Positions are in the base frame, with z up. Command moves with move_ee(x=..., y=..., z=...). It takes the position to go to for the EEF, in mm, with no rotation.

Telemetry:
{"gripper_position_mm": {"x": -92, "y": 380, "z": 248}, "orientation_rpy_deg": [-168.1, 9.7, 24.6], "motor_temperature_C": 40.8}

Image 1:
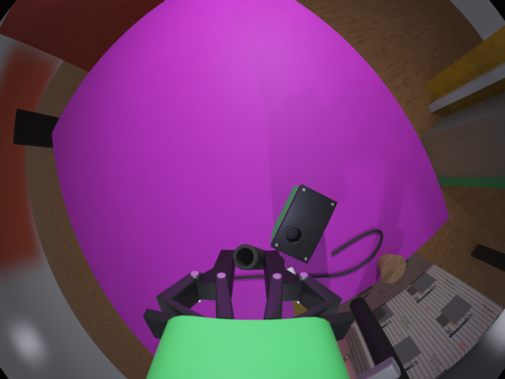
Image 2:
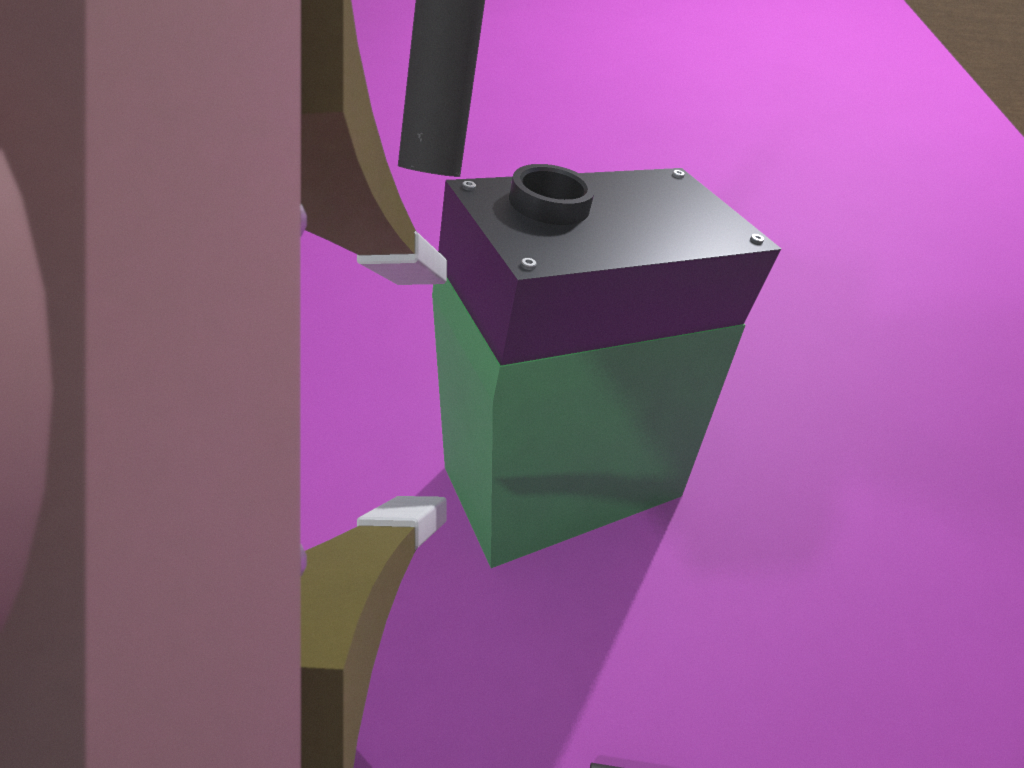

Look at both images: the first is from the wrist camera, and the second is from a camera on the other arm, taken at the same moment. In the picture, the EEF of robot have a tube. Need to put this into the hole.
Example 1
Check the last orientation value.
[-168.1, 9.7, 24.6]

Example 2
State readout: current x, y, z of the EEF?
{"x": -92, "y": 380, "z": 248}

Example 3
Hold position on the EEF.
move_ee(x=-92, y=380, z=248)
